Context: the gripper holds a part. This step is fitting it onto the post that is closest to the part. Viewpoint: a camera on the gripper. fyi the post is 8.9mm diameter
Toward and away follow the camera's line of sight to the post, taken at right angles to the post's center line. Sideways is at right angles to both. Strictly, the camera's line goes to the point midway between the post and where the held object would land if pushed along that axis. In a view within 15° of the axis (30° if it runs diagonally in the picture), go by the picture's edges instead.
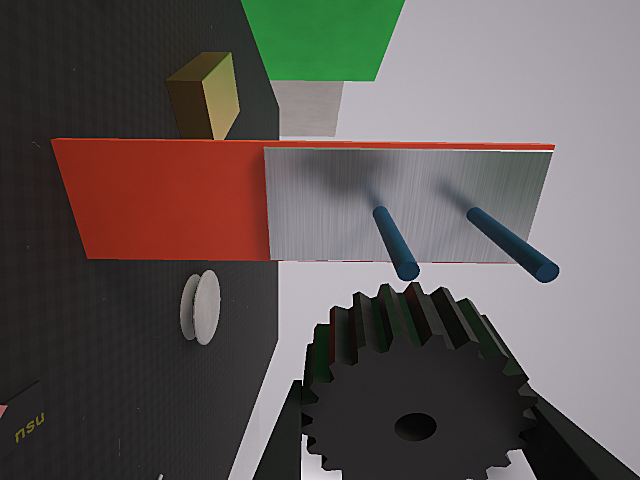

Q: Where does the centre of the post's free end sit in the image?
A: (408, 271)
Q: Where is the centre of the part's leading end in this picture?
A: (399, 362)
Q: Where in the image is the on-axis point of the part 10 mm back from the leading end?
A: (407, 392)
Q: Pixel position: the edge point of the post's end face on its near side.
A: (405, 262)
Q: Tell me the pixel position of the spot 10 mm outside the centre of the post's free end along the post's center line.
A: (414, 285)
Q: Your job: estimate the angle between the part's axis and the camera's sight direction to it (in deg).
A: 45.3
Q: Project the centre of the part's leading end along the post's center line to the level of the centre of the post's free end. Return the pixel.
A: (376, 281)
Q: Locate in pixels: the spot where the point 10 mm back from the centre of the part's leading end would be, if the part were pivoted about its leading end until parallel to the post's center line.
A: (408, 392)
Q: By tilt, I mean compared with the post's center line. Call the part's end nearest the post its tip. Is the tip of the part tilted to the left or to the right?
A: The tip is tilted to the right.
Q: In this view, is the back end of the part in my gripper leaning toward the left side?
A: Yes
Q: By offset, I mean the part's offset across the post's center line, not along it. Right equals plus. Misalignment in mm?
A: -12.9 mm
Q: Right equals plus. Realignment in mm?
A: 12.9 mm
